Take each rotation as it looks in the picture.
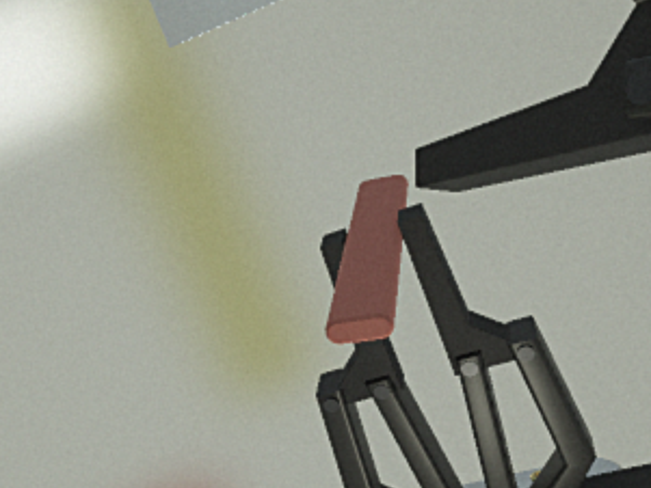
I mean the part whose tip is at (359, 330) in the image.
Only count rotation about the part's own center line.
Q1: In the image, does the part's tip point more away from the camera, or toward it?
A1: Toward

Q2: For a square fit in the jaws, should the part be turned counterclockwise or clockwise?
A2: Counterclockwise

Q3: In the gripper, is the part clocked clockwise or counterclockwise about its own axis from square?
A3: Clockwise
